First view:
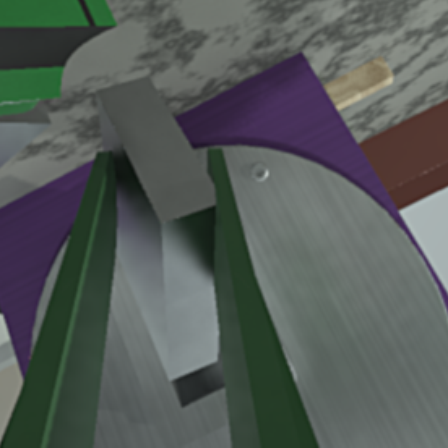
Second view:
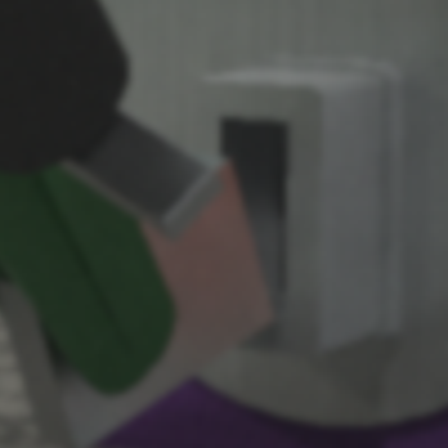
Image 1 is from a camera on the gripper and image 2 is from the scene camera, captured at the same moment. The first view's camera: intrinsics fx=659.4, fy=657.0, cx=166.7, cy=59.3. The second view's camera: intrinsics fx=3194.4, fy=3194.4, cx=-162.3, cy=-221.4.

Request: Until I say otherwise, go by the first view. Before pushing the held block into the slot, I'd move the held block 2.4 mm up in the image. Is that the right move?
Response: Not yet. That move goes the wrong way. Swing the held block's rear end 10° left and 31° down in the image, pivoting on its tip. Shift the held block 2.4 mm down in the image. Then slide it straight in.

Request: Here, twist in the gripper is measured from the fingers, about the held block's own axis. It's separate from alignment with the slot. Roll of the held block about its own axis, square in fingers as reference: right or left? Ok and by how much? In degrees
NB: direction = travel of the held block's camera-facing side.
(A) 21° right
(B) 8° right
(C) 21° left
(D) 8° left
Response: A

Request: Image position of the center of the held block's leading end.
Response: [162, 301]

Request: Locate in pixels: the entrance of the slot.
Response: [175, 312]

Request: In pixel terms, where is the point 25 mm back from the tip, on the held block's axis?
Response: [159, 231]

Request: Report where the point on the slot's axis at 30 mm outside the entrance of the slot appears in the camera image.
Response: [139, 314]

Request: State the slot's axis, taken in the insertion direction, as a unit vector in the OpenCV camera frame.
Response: [0.23, 0.34, 0.91]

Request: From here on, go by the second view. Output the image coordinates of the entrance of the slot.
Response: [252, 216]

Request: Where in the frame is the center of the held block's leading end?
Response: [232, 235]

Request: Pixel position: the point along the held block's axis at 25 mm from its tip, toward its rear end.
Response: [135, 298]

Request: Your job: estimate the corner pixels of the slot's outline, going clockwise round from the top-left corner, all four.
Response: [219, 116], [288, 120], [286, 317], [217, 310]

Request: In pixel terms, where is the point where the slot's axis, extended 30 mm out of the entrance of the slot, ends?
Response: [183, 234]

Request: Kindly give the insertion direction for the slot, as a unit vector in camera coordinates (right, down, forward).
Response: [0.52, 0.01, 0.85]

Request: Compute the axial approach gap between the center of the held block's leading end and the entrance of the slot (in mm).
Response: 8.4

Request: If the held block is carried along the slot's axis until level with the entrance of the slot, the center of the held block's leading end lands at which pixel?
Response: [251, 229]

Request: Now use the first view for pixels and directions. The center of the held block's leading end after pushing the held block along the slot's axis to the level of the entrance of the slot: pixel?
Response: [171, 301]
